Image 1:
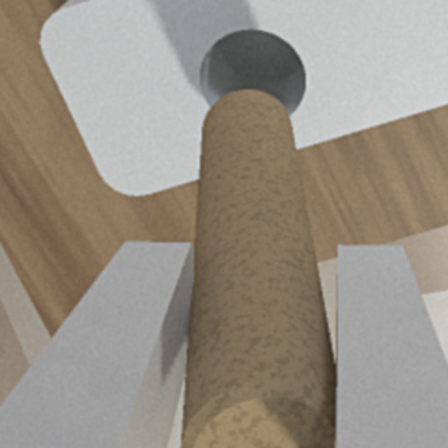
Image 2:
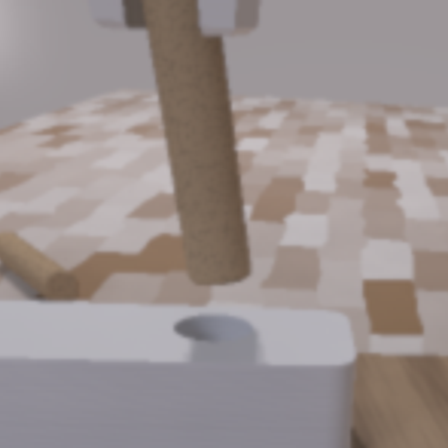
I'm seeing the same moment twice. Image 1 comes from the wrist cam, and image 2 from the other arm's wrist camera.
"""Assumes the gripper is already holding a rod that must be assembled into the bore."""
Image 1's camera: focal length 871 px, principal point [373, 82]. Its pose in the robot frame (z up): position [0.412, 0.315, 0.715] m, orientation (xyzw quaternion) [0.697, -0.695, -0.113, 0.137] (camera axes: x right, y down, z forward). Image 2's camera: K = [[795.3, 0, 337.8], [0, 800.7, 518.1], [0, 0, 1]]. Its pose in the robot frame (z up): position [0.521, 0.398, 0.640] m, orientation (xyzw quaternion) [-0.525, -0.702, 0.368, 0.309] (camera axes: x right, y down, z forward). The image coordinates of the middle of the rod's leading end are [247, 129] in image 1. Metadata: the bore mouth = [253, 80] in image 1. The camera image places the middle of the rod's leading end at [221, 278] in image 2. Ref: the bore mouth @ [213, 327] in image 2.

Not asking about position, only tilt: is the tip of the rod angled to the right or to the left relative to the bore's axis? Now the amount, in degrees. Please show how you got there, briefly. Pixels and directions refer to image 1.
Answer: Tip at [247, 129]
50 mm back along its center line: [258, 317]
If it were straight, that would be at [197, 323]
The difference has a component of 56.8 px to the right
At about 9.71 px/mm, that's 56.8 / 9.71 = 5.8 mm
Its rear end leans asin(5.8 / 50) = 7° that way, so its tip points to the left
So: Left, 7°

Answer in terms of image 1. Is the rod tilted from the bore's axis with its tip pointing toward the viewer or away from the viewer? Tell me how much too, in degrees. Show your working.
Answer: Tip at [247, 129]
50 mm back along its center line: [258, 317]
If it were straight, that would be at [197, 323]
The difference has a component of 16.2 px toward the viewer
At about 8.18 px/mm, that's 16.2 / 8.18 = 2.0 mm
Its rear end leans asin(2.0 / 50) = 2° that way, so its tip points away from the viewer
So: Away, 2°

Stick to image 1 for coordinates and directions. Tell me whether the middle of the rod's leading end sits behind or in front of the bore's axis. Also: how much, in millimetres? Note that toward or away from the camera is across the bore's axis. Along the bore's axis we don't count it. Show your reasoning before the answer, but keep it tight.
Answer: Image 1: tip at [247, 129], bore at [253, 80]
Image 2: tip at [221, 278], bore at [213, 327]
Let g be the gap along the axis, d the offset away from image 1's camera, and s the offset to the right in image 1
s ≈ 1.1 mm
In image 1 it looks 7.7 mm out along the axis: 0.36 g + 0.93 d - 0.01 s = 7.7
In image 2 it looks 10.4 mm out along the axis: 0.94 g + 0.26 d + 0.21 s = 10.4
Solving: g = 9.5 mm, d = 4.6 mm
So: Behind, 4.6 mm
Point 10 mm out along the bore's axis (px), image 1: [246, 102]
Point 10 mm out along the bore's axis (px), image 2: [211, 281]
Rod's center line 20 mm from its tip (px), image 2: [206, 180]
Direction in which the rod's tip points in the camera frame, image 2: [0.07, 0.85, 0.52]
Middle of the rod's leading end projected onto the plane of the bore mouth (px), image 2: [222, 320]
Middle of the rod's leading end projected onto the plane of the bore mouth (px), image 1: [253, 106]

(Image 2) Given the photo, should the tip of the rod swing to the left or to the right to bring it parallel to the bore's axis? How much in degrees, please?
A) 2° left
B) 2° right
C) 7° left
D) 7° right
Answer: C

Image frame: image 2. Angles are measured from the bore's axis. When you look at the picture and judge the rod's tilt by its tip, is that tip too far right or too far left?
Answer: The tip is too far right.
